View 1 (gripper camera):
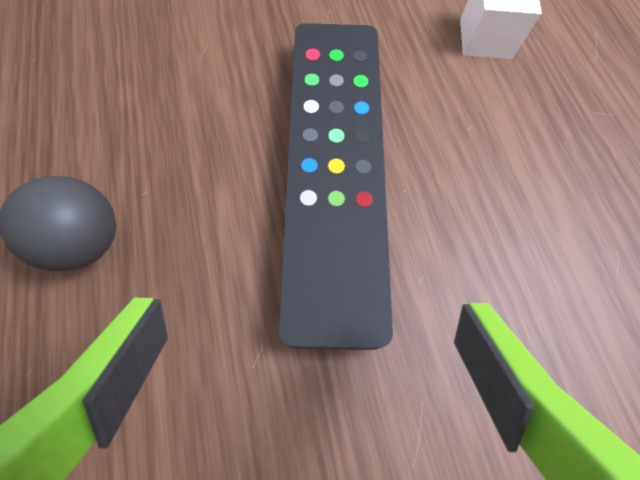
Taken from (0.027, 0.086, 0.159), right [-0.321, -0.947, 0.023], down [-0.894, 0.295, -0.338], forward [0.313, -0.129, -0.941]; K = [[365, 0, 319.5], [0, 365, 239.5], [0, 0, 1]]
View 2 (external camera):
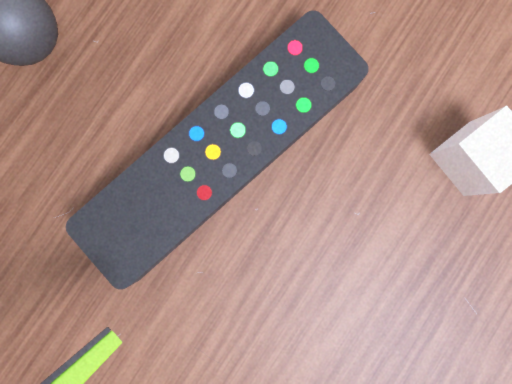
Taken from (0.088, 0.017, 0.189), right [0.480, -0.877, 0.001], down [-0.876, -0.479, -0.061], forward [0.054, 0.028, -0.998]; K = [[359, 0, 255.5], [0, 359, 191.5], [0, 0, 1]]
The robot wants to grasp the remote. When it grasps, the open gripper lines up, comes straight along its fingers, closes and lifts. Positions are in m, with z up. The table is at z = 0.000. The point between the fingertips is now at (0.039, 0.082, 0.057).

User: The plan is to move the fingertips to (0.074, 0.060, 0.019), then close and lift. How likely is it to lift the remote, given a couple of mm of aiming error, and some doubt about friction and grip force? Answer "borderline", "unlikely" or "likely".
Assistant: borderline
